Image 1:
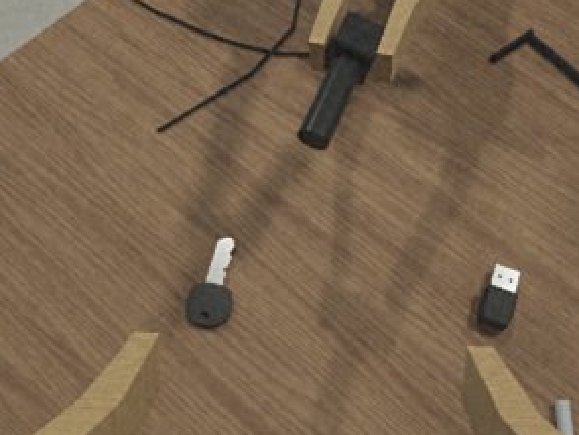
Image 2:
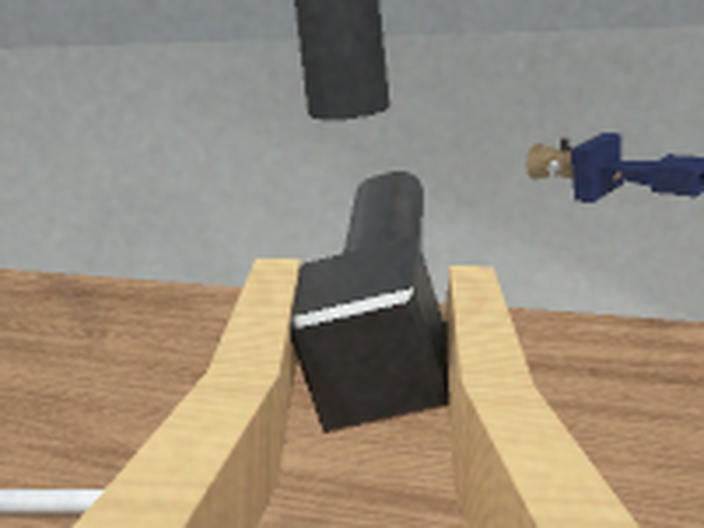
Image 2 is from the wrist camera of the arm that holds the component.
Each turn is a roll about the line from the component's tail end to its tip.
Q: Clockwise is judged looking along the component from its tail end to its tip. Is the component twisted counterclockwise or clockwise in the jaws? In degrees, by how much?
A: Counterclockwise, 18 deg

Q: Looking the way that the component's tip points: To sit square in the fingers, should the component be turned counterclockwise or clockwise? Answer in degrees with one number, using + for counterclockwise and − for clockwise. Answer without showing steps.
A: -18

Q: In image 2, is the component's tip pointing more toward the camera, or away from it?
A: Away

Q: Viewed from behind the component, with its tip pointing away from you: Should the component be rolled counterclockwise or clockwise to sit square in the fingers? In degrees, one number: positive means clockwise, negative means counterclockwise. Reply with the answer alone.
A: 18
